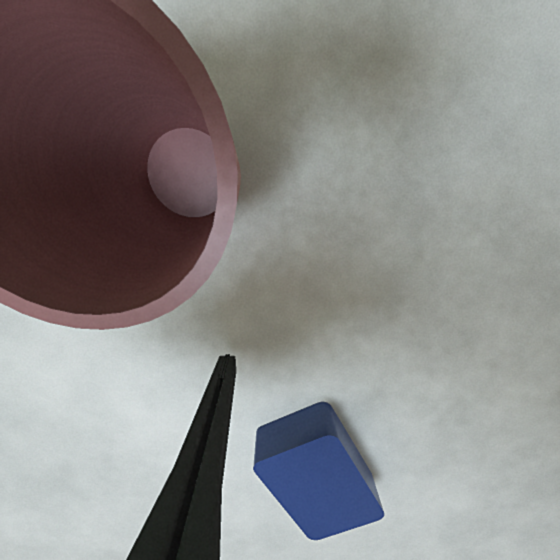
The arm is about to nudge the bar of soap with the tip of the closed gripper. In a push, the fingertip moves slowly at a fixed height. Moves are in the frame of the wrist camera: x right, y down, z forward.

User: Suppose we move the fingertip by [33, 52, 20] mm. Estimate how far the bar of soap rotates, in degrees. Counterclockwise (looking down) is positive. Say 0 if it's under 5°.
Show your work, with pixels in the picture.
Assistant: The push goes from [228, 362] to [291, 442].
In the picture, it goes mostly down.
The center of mass is at [319, 472].
The push's line passes through the center of mass.
Pushing down, through the center of mass, slides it with almost no turn.
Answer: 0
